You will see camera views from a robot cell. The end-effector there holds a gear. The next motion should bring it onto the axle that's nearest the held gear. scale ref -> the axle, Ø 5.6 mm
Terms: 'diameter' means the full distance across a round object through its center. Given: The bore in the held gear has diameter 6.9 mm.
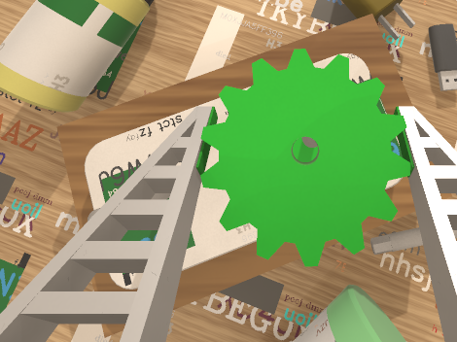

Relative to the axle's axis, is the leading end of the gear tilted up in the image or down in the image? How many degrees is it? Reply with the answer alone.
0.0 degrees
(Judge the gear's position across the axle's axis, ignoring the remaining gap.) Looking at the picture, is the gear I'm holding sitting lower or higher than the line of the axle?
lower
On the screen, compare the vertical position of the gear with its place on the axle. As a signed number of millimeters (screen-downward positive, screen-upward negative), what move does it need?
-3 mm
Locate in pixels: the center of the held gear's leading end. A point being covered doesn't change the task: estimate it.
(305, 149)
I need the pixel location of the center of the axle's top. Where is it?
(312, 137)
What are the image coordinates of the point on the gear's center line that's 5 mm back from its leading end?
(305, 150)
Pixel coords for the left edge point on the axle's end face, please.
(306, 137)
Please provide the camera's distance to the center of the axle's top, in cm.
9.1 cm
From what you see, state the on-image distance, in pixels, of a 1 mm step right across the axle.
3.5
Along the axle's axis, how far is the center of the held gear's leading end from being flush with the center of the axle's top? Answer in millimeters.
Can't tell exactly when looking along the axis: roughly 0 to 6 mm. A side view would settle it.
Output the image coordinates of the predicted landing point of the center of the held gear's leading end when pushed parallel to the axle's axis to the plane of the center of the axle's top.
(305, 148)
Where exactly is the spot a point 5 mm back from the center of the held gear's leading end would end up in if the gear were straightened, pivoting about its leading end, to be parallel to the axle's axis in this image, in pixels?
(305, 150)
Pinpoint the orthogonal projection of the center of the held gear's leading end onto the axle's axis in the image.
(312, 137)
